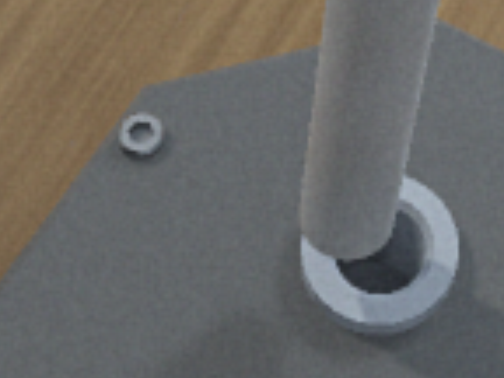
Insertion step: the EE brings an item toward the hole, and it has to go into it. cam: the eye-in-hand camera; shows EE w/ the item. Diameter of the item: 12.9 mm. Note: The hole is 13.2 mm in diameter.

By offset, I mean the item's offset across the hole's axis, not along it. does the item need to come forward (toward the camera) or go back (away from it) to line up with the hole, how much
back, 1.2 mm

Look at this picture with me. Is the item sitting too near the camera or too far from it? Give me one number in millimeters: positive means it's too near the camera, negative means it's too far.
+1.2 mm

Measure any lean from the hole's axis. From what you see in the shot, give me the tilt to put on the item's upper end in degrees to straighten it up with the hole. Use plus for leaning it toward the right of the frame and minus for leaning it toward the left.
-2°

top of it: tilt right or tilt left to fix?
left

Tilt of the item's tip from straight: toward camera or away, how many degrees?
Toward, 9°

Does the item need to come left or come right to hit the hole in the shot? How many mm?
Right, 5.1 mm

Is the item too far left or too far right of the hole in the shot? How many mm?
Left, 5.1 mm
